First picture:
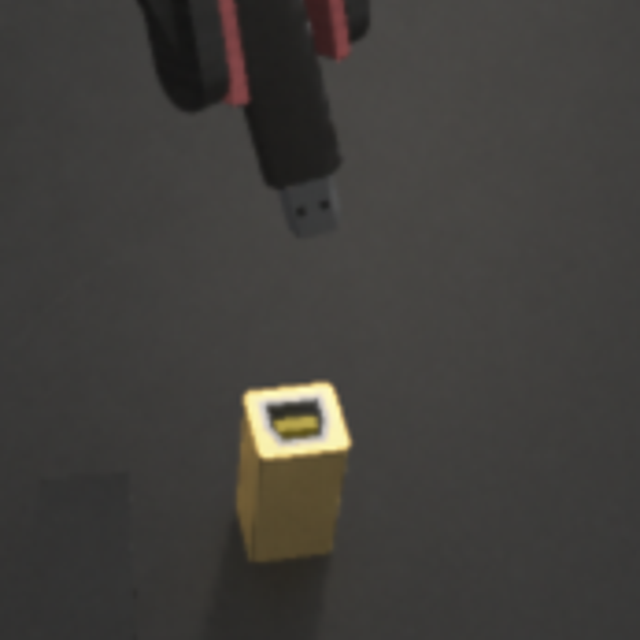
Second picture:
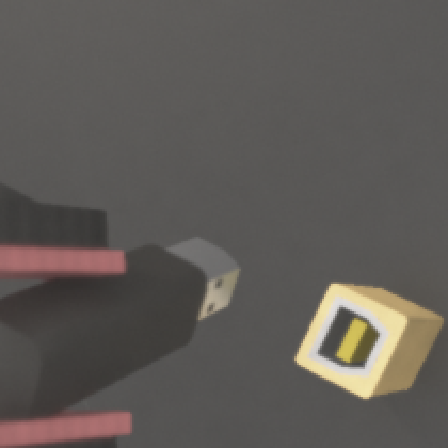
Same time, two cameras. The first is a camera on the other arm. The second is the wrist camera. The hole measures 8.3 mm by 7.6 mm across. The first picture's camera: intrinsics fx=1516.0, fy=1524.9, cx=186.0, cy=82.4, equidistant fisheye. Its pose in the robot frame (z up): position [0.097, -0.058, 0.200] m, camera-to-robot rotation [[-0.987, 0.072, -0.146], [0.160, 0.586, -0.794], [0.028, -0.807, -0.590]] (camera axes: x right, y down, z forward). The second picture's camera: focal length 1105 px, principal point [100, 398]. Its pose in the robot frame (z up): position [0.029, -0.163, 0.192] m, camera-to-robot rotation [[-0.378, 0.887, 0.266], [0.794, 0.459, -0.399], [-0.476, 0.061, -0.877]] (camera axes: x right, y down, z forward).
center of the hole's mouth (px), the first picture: [296, 420]
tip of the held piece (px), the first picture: [314, 219]
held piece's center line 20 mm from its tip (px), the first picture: [288, 117]
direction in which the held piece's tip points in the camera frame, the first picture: [0.23, 0.75, 0.61]
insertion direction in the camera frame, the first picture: [-0.03, 0.81, 0.59]
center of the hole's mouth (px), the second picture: [350, 340]
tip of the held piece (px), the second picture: [212, 274]
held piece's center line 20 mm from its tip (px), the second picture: [132, 309]
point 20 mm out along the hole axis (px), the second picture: [309, 342]
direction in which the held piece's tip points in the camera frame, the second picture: [0.55, -0.30, 0.78]
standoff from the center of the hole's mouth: 28.0 mm
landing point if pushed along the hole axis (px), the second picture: [281, 281]
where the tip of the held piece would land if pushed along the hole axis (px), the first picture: [299, 352]
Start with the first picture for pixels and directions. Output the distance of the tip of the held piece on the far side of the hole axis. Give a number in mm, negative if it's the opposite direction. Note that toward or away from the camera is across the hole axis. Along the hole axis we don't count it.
14.2
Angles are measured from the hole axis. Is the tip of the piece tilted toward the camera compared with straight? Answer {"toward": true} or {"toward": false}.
{"toward": false}
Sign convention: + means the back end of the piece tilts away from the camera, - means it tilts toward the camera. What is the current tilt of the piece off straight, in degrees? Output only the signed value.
-5.2
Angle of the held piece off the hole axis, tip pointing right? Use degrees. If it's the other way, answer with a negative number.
14.6
